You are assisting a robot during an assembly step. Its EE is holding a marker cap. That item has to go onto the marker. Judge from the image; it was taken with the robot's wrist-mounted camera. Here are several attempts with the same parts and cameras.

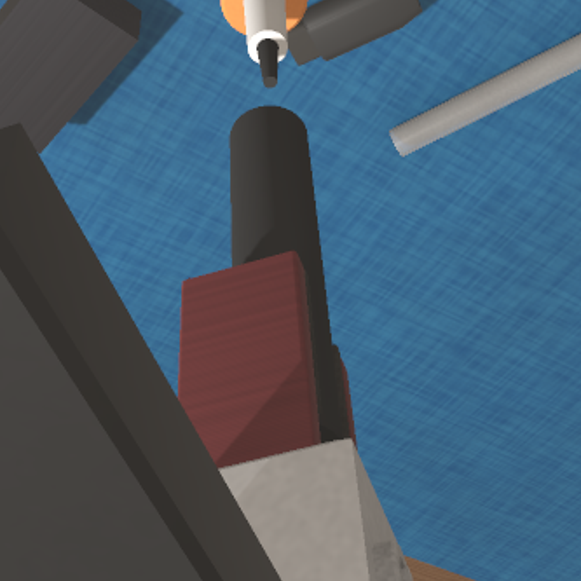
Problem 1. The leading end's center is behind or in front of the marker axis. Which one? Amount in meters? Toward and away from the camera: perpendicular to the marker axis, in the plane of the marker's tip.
Behind, 0.0012 m
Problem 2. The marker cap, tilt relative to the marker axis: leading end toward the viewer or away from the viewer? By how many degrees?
0.0°
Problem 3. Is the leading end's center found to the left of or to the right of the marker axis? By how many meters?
Left, 0.0008 m
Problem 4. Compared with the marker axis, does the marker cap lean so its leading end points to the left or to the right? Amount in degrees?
0.0°

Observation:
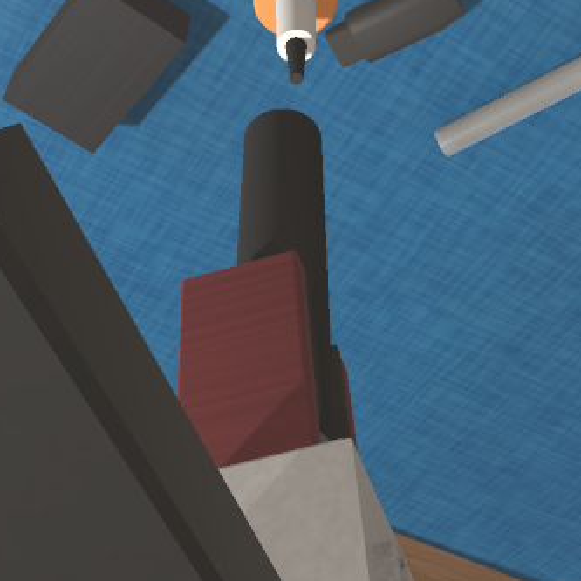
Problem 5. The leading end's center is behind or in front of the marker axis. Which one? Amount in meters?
In front, 0.0013 m
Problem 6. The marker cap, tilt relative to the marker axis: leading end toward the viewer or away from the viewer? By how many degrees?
0.0°
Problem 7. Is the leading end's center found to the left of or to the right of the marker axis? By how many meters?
Left, 0.0020 m
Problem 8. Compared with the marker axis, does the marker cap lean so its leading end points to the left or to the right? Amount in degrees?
0.0°
